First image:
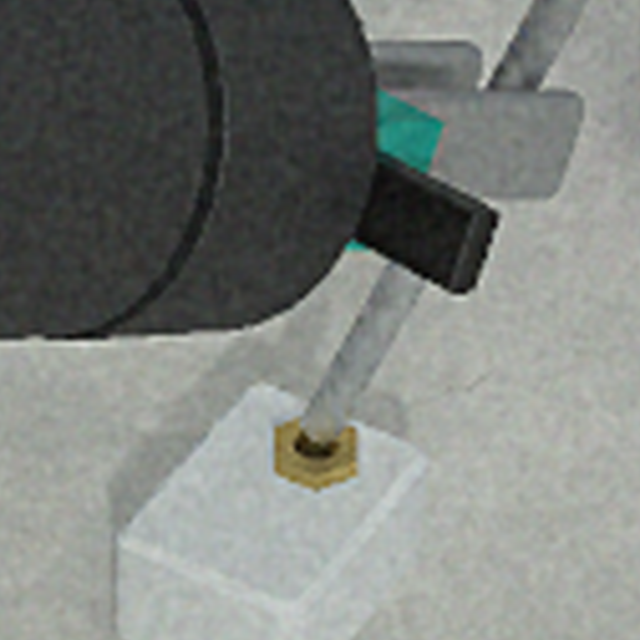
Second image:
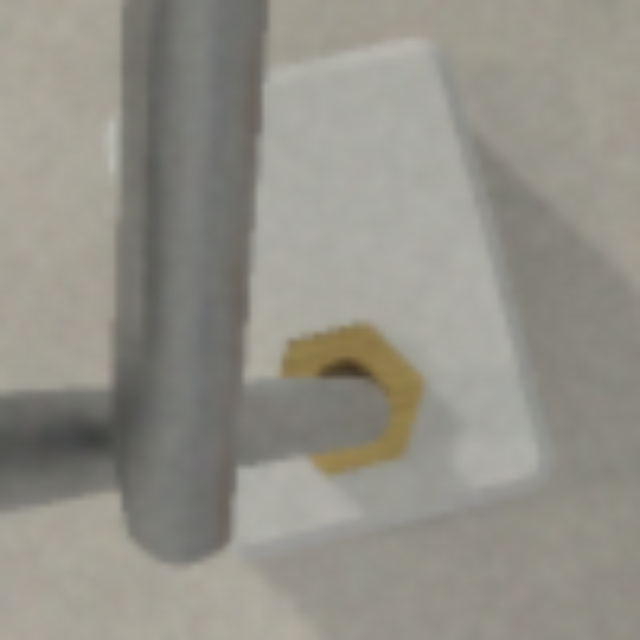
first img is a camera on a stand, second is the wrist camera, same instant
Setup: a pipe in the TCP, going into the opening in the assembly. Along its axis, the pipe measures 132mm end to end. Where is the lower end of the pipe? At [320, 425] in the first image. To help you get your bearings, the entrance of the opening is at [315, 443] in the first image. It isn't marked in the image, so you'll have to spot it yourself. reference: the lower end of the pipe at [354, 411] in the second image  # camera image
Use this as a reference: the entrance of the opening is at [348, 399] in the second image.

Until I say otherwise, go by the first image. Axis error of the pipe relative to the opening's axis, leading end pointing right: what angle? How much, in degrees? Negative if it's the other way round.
-15
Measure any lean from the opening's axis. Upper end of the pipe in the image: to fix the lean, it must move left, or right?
left
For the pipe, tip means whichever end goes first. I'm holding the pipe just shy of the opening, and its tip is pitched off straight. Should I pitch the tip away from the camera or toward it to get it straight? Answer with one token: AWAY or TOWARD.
TOWARD
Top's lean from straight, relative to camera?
13° toward the camera.
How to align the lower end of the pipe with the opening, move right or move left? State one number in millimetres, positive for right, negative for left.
-0.6
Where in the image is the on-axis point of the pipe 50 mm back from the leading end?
[414, 259]
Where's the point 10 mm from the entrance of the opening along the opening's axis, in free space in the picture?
[318, 399]
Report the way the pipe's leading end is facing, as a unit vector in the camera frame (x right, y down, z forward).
[-0.21, 0.55, 0.81]
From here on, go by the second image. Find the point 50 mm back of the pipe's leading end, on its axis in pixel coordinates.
[201, 428]
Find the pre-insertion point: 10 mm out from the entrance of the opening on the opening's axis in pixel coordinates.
[359, 400]
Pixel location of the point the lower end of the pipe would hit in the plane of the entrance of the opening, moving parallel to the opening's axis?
[350, 411]
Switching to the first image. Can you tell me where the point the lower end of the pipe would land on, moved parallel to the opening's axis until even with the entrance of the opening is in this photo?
[319, 439]
